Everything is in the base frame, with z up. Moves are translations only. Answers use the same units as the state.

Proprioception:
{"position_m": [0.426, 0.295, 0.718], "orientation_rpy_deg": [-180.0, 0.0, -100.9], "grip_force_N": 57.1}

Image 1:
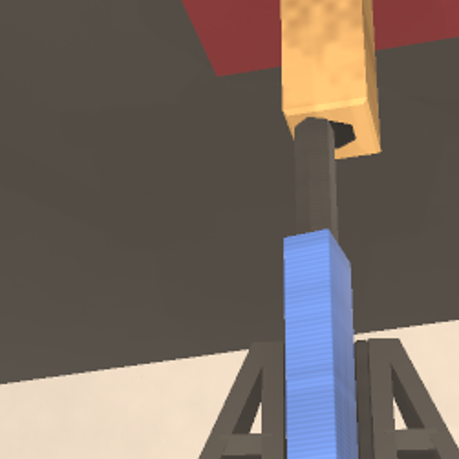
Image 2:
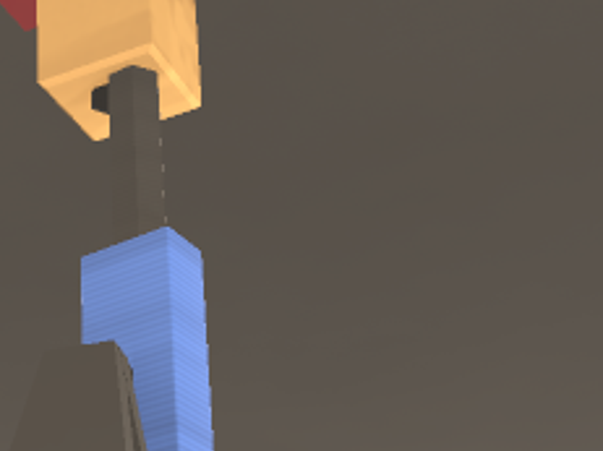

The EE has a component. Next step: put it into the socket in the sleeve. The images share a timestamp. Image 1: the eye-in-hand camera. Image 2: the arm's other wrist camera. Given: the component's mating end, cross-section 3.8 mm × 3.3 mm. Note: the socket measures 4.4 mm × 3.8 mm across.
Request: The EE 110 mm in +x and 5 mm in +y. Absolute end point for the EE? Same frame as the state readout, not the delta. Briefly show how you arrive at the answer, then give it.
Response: Now at [0.426, 0.295, 0.718]
Move by [0.110, 0.005, 0.000]
x: 0.426 + 0.110 = 0.536
y: 0.295 + 0.005 = 0.300
z: 0.718 + 0.000 = 0.718
Answer: [0.536, 0.300, 0.718]

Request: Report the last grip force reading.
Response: 57.1 N

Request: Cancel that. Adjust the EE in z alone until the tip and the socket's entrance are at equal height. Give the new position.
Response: [0.426, 0.295, 0.718]
